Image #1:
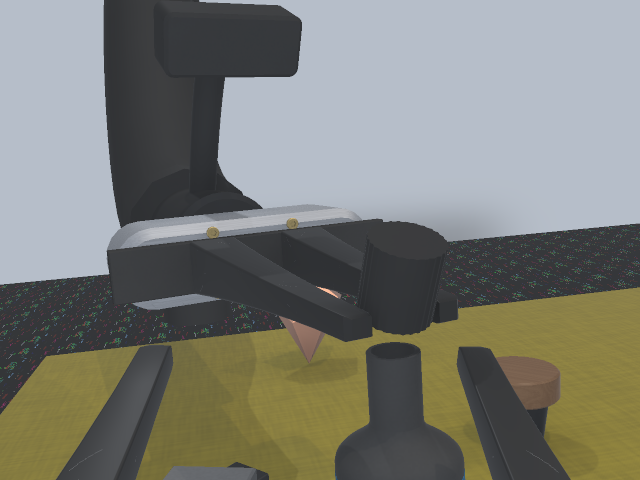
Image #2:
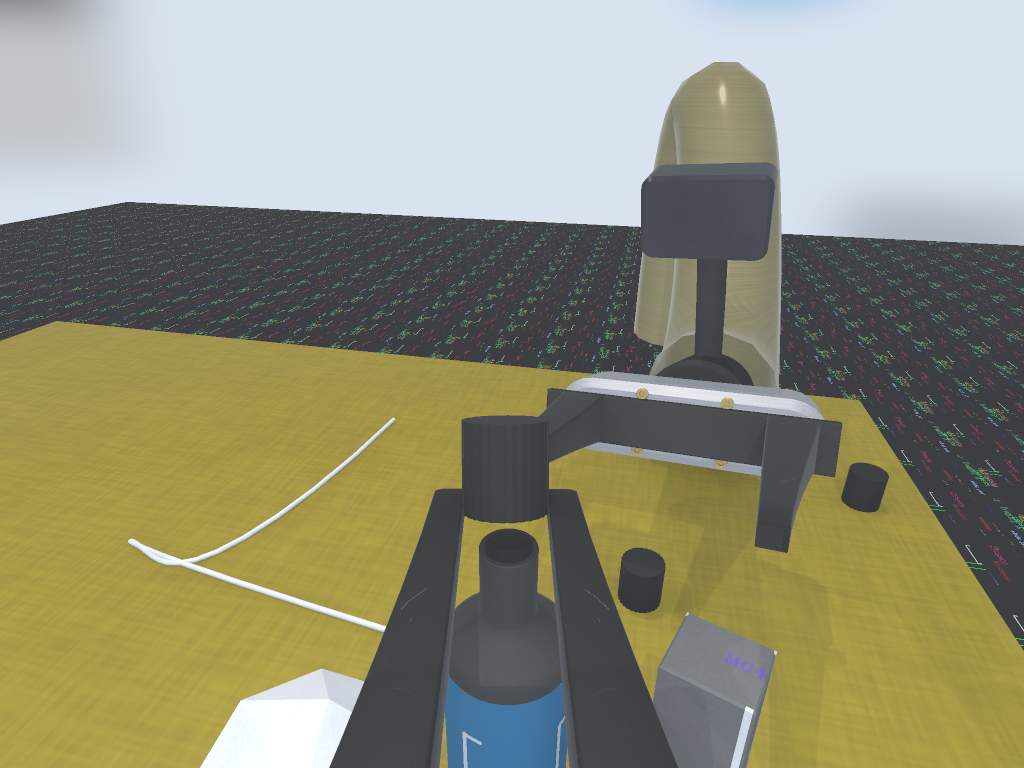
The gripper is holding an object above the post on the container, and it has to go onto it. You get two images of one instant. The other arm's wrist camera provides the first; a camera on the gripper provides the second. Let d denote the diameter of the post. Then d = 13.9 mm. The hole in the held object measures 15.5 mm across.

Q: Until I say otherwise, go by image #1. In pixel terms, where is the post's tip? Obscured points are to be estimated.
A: [392, 350]
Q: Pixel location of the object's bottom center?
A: [394, 311]
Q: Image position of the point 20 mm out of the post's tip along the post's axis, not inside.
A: [388, 272]
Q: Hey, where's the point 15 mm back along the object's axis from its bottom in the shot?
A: [403, 260]
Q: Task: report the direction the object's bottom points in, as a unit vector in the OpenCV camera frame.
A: [-0.10, 0.88, 0.46]
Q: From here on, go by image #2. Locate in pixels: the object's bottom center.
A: [505, 511]
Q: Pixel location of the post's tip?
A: [508, 546]
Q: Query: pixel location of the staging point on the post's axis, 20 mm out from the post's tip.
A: [509, 473]
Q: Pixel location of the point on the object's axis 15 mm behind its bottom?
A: [505, 445]
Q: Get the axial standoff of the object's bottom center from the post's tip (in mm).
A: 9.8
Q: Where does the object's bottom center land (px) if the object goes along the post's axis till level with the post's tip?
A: [505, 546]
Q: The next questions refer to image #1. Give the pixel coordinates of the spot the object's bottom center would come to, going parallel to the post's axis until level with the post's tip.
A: [396, 349]
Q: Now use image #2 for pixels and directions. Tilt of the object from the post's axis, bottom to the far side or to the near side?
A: Near side
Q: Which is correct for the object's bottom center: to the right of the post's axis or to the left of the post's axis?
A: Left
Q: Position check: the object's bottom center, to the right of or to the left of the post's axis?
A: Left
